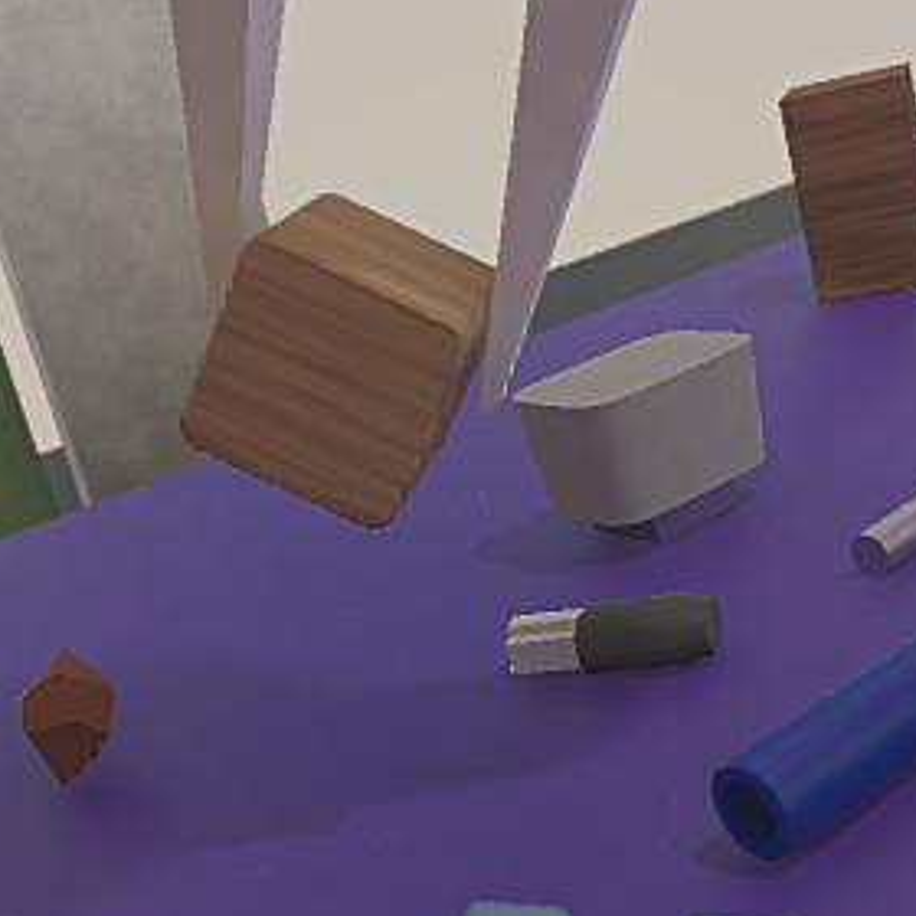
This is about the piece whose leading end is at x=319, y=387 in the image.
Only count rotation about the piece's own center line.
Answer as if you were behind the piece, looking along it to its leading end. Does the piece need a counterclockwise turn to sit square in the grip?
no
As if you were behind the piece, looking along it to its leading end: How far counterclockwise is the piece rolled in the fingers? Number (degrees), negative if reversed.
15.2
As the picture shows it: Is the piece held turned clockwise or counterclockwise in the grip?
clockwise
